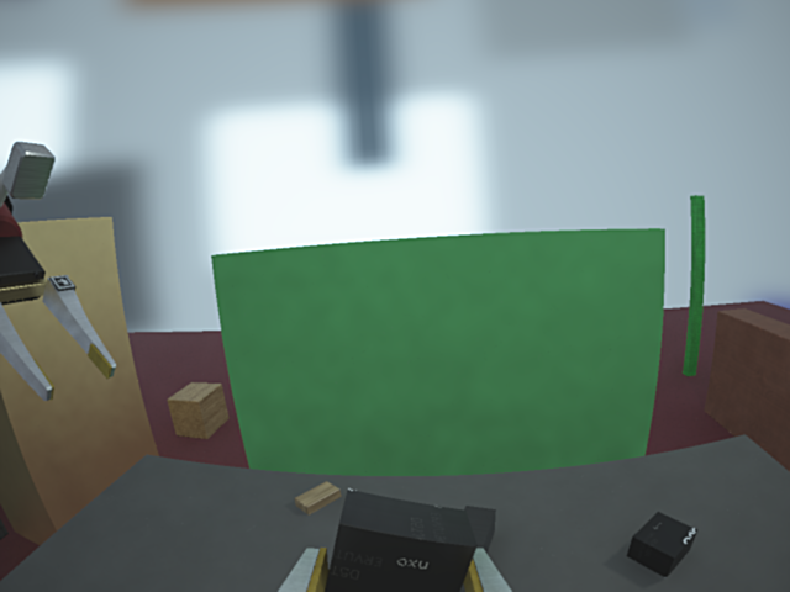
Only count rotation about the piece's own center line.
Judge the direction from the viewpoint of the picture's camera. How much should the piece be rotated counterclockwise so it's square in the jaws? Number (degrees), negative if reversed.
13

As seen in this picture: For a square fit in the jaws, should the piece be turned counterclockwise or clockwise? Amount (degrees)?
13° counterclockwise
